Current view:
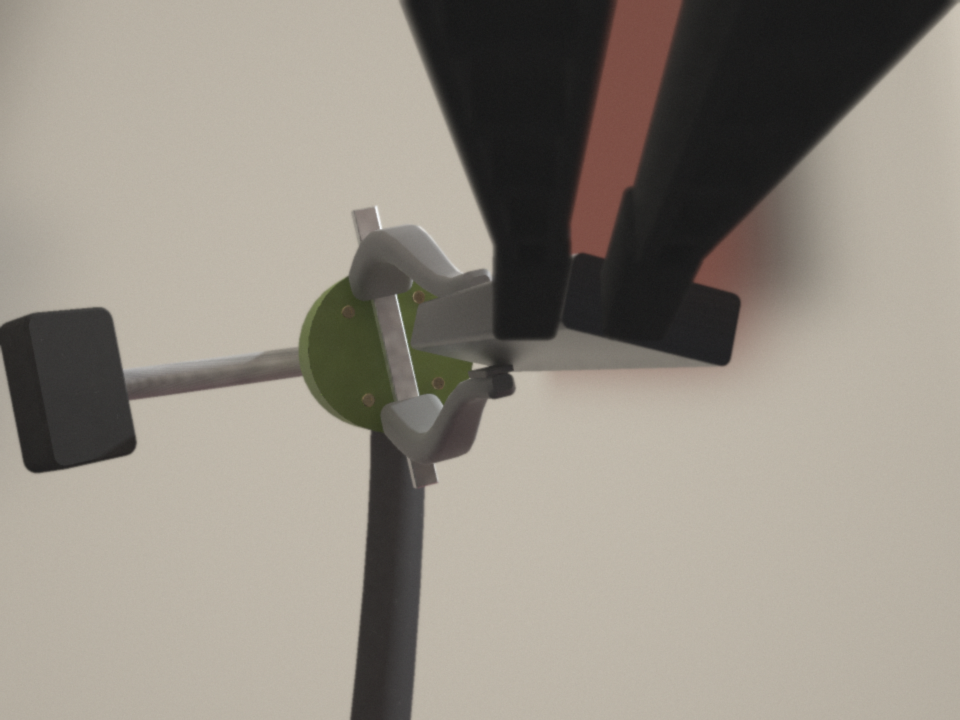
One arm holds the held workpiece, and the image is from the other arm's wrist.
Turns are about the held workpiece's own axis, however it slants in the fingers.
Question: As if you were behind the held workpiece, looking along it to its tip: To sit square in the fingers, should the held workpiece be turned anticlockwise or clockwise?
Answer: clockwise

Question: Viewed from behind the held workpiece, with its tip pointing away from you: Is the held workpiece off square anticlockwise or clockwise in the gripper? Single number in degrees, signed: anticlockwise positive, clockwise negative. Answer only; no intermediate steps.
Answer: 25

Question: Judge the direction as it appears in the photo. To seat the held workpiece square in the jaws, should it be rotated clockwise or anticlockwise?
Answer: anticlockwise

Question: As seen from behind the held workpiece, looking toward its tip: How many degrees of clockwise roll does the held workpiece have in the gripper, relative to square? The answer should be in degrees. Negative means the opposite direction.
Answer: -25
